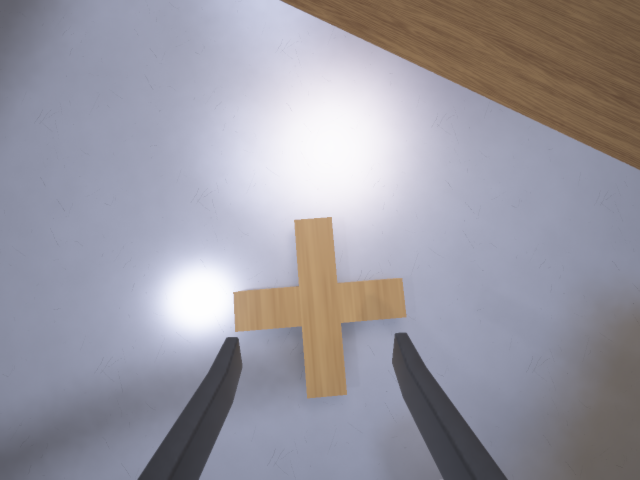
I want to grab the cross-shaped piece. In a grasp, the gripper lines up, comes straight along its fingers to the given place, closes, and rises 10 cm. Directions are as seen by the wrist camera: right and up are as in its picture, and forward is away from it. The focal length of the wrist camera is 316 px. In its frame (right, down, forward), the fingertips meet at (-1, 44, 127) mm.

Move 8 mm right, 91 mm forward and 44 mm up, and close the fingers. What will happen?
The fingers miss it, and close on air.

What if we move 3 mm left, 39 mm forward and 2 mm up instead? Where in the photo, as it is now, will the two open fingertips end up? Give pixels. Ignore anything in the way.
(253, 322) and (370, 319)

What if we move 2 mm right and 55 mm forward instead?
(268, 318) and (375, 316)

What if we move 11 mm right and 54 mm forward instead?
(284, 318) and (390, 316)
